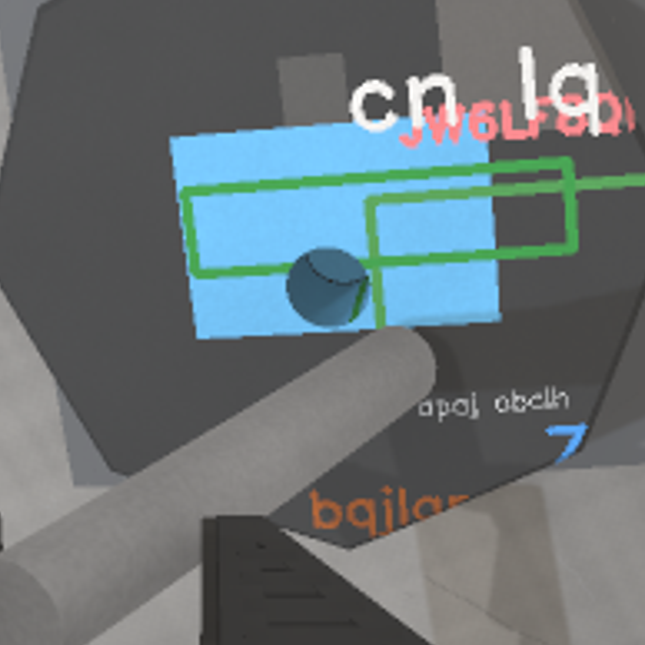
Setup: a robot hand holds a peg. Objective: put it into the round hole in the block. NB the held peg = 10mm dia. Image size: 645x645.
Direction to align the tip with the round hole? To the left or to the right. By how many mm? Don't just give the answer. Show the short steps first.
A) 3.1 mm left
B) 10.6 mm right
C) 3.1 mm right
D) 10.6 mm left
Tip at x=398, y=365, round hole at x=328, y=287
Gap along the axis ≈ 3.7 mm
Pushed straight in, it lands at x=400, y=354
Its miss has a component of 86.4 px to the right
Scale that way ≈ 8.16 px/mm
Offset = 86.4 / 8.16 = 10.6 mm
=> D
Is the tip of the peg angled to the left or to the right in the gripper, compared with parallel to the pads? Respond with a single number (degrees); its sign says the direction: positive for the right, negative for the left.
33
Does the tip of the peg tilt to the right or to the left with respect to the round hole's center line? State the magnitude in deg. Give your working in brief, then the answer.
Tip at x=398, y=365
50 mm back along its center line: x=157, y=526
If it were straight, that would be at x=359, y=580
The difference has a component of 210.9 px to the left
At about 11.47 px/mm, that's 210.9 / 11.47 = 18.4 mm
Its tail end leans asin(18.4 / 50) = 22° that way, so its tip points to the right
=> Right, 22 deg
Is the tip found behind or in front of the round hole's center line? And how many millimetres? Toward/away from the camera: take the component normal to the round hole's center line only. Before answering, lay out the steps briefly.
Tip at x=398, y=365, round hole at x=328, y=287
Gap along the axis ≈ 3.7 mm
Pushed straight in, it lands at x=400, y=354
Its miss has a component of 46.7 px away from the viewer
Scale that way ≈ 7.66 px/mm
Offset = 46.7 / 7.66 = 6.1 mm
=> Behind, 6.1 mm
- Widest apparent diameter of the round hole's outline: 85 px
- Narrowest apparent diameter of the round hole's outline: 80 px
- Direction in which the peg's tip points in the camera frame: [0.54, -0.19, 0.82]
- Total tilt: 22 deg
